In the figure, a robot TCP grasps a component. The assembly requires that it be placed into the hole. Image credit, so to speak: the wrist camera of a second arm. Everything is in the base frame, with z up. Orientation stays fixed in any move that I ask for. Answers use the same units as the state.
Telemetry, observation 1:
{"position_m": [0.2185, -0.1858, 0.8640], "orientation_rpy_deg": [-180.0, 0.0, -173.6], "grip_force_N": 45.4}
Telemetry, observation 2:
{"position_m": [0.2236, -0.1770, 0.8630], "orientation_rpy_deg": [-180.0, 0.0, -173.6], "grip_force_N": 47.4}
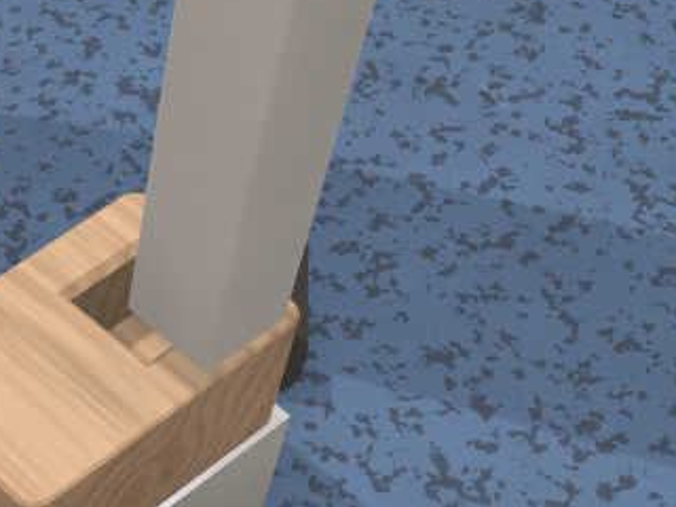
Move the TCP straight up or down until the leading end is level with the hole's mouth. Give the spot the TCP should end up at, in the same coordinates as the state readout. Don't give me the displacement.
[0.2236, -0.1770, 0.8521]
